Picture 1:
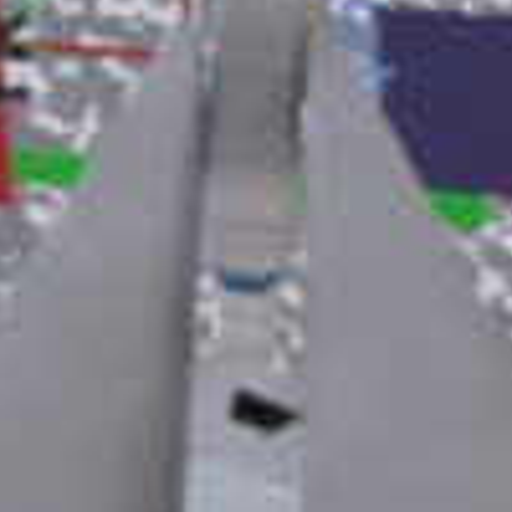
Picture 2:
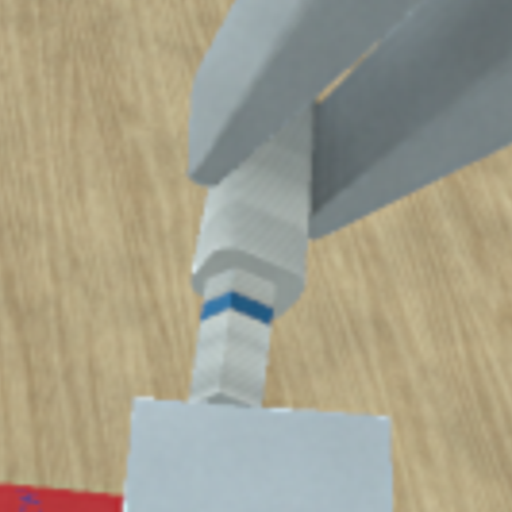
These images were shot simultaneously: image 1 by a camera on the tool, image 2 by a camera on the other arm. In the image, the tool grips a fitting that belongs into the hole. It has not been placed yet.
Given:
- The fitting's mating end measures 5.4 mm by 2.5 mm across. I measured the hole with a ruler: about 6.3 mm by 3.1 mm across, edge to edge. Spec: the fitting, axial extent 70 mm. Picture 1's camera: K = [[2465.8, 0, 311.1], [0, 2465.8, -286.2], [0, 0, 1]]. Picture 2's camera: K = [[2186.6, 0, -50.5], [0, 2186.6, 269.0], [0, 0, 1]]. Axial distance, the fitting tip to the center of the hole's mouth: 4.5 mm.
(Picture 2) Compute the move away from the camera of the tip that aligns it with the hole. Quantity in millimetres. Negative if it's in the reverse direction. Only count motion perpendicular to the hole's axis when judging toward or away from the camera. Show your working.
Picture 2: tip at (231, 409), hole at (258, 461)
Picture 1: tip at (240, 357), hole at (259, 413)
Let g be the gap along the axis, d the offset away from picture 2's camera, and s the offset to the right in picture 2
s ≈ -1.9 mm
In picture 2 it looks 3.5 mm out along the axis: 0.82 g - 0.58 d = 3.5
In picture 1 it looks 4.3 mm out along the axis: 0.75 g + 0.51 d - 0.41 s = 4.3
Solving: g = 4.5 mm, d = 0.3 mm
Answer: -0.3
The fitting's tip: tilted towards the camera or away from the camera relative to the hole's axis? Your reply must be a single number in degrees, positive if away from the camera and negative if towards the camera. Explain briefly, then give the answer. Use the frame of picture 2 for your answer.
Tip at (231, 409)
20 mm back along its center line: (258, 198)
If it were straight, that would be at (235, 193)
The difference has a component of 4.0 px away from the camera
At about 8.99 px/mm, that's 4.0 / 8.99 = 0.4 mm
Its tail end leans asin(0.4 / 20) = 1° that way, so its tip points towards the camera
Answer: -1
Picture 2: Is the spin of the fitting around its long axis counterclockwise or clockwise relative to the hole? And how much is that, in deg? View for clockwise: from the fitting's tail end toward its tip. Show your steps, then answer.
Across its tip, its midline runs from (198, 395) to (264, 423)
Matched to the hole, that would run from (193, 404) to (269, 414)
So it's rolled about 24° counterclockwise
Answer: Counterclockwise, 24°
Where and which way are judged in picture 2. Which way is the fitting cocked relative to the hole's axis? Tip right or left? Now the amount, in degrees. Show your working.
Tip at (231, 409)
20 mm back along its center line: (258, 198)
If it were straight, that would be at (235, 193)
The difference has a component of 22.4 px right
At about 13.52 px/mm, that's 22.4 / 13.52 = 1.7 mm
Its tail end leans asin(1.7 / 20) = 5° that way, so its tip points left
Answer: Left, 5°
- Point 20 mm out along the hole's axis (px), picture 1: (251, 204)
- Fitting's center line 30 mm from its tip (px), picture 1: (260, 38)
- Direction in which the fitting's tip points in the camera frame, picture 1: [-0.06, 0.89, 0.45]
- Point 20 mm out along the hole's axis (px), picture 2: (260, 237)
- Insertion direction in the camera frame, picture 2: [-0.10, 0.76, -0.64]
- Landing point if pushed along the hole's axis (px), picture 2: (230, 462)
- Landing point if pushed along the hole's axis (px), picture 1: (242, 402)
